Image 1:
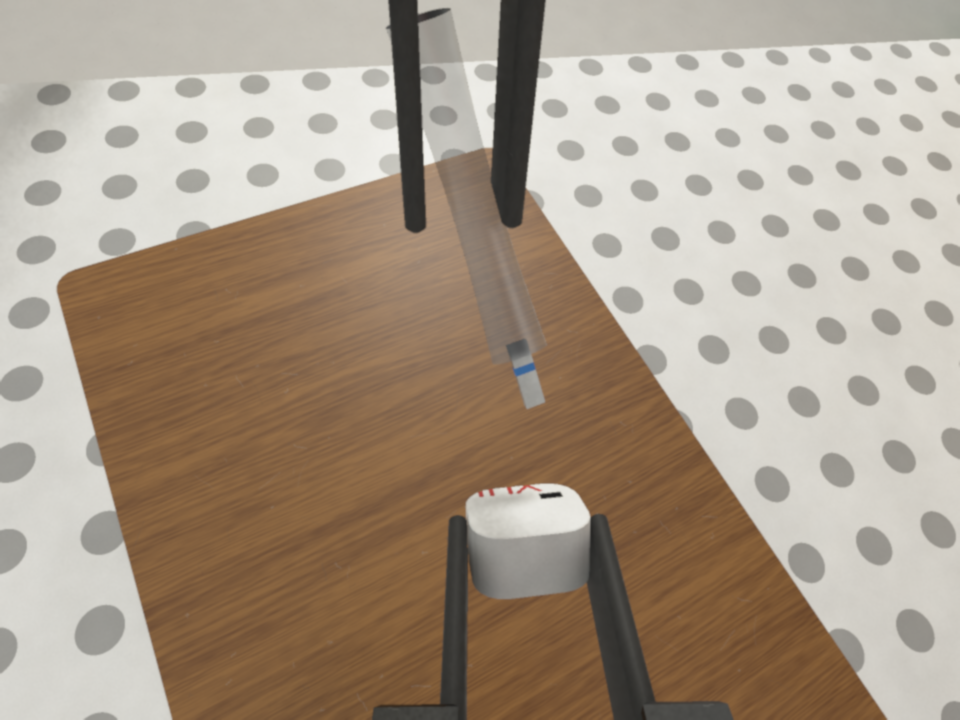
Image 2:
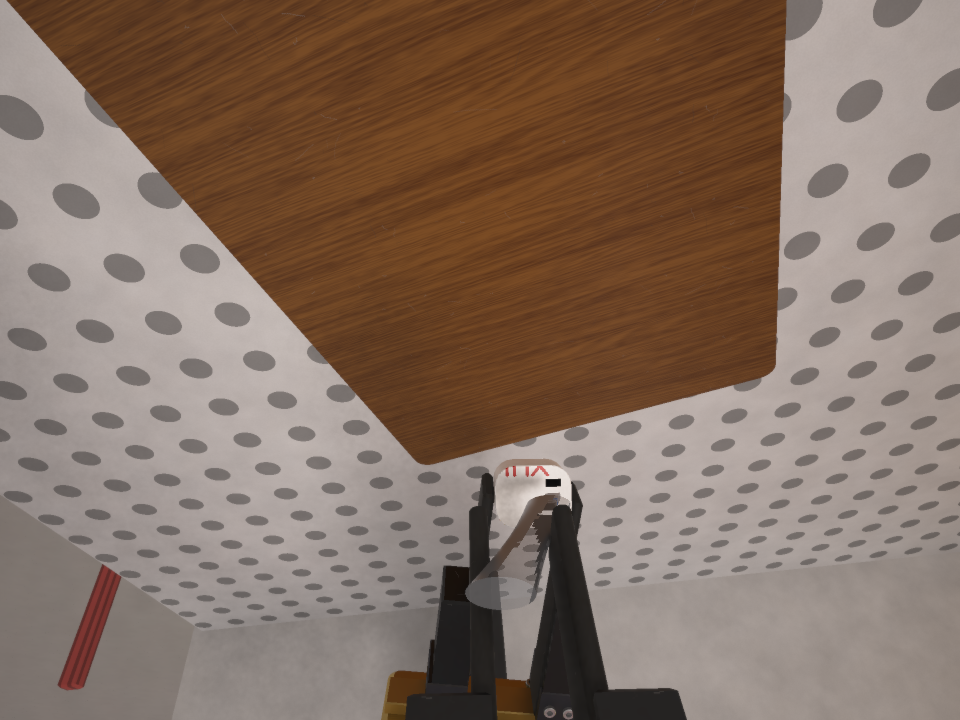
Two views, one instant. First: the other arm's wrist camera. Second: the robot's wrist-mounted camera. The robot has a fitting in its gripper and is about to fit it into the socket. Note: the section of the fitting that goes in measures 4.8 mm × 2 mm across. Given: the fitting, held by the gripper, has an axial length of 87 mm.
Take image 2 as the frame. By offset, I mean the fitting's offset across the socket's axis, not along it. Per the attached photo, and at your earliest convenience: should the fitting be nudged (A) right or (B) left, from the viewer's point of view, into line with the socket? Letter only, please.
A
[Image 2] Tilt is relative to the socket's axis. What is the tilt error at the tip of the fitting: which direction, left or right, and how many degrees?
Right, 15.0°
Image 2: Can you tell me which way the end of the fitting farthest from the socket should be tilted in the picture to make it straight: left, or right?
Right
